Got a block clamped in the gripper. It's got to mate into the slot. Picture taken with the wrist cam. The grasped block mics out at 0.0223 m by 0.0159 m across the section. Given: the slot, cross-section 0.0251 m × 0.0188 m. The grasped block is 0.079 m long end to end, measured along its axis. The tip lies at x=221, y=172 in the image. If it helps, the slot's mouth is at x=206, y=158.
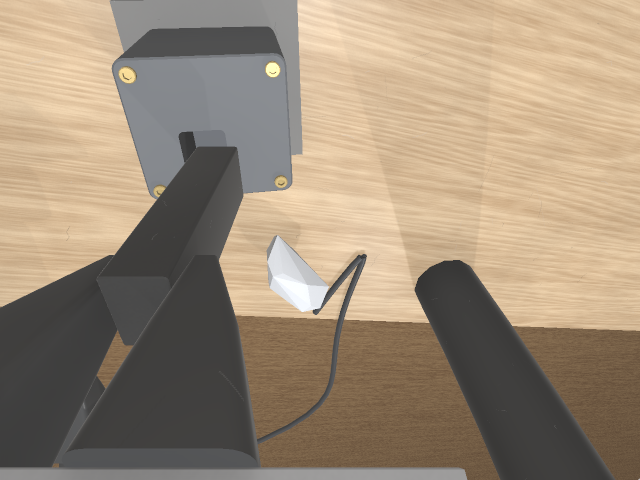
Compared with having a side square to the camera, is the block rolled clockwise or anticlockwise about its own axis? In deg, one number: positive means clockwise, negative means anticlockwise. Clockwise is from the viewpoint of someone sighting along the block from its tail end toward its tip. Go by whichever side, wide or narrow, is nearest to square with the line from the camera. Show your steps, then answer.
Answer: Across its tip, its midline runs from x=201, y=172 to x=240, y=172
Square to the camera, that would run from x=202, y=162 to x=238, y=182
So it's rolled about 33° anticlockwise
Answer: -33
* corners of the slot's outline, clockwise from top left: x=177, y=132, x=224, y=129, x=232, y=182, x=189, y=186
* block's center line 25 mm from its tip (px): x=204, y=202
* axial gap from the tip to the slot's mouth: 13.9 mm
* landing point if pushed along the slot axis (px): x=222, y=157
